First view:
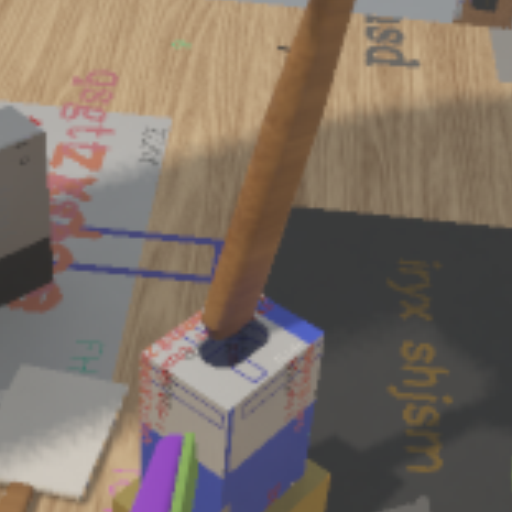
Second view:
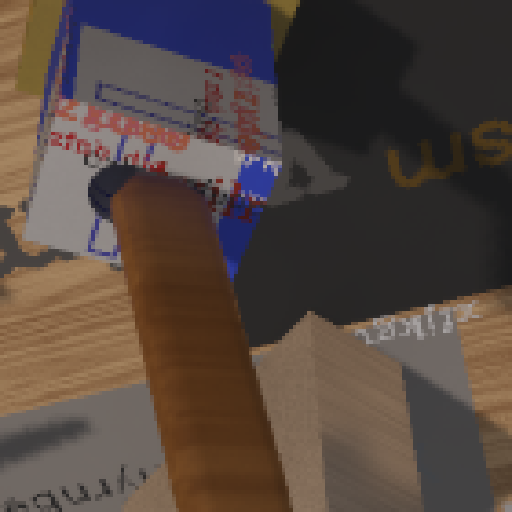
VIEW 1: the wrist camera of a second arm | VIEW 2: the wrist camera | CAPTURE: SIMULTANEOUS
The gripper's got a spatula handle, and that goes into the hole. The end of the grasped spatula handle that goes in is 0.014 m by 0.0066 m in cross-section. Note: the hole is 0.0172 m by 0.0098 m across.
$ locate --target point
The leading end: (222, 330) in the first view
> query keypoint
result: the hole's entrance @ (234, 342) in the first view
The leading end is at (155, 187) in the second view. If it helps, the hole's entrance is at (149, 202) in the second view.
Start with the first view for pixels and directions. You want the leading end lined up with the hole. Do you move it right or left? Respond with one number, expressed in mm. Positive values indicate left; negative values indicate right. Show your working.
Leading end at (222, 330), hole at (234, 342)
Gap along the axis ≈ 1.1 mm
Pushed straight in, it lands at (222, 334)
Its miss has a component of 12.8 px left
Scale that way ≈ 4.85 px/mm
Offset = 12.8 / 4.85 = 2.6 mm
=> -2.6
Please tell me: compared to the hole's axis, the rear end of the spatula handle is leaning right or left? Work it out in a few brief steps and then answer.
Leading end at (222, 330)
50 mm back along its center line: (293, 119)
If it were straight, that would be at (236, 126)
The difference has a component of 56.0 px right
At about 5.5 px/mm, that's 56.0 / 5.5 = 10.2 mm
Its rear end leans asin(10.2 / 50) = 12° that way, so its leading end points left
=> Right
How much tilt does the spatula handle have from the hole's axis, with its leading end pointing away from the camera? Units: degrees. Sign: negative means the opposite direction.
-7
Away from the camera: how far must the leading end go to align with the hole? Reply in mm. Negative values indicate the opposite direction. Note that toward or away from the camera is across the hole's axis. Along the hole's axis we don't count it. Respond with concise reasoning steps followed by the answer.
The first view: leading end at (222, 330), hole at (234, 342)
The second view: leading end at (155, 187), hole at (149, 202)
Let g be the gap along the axis, d the offset away from the first view's camera, and s the offset to the right in the first view
s ≈ -2.6 mm
In the first view it looks 2.2 mm out along the axis: 0.73 g + 0.69 d + 0.01 s = 2.2
In the second view it looks 0.8 mm across the axis (right is positive): 0.91 d + 0.41 s = 0.8
Solving: g = 1.1 mm, d = 2.1 mm
=> -2.1
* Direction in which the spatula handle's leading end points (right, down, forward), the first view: [-0.30, 0.81, 0.51]
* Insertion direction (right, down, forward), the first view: [-0.10, 0.76, 0.64]
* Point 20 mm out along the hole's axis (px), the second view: (145, 293)
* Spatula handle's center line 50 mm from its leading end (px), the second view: (229, 485)
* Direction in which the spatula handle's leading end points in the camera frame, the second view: [-0.21, -0.84, 0.50]
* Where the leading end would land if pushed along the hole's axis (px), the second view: (155, 182)
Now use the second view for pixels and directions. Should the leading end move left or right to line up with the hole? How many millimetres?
Left, 0.8 mm
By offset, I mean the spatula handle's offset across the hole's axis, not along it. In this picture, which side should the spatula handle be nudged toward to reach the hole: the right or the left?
It should be nudged toward the left.
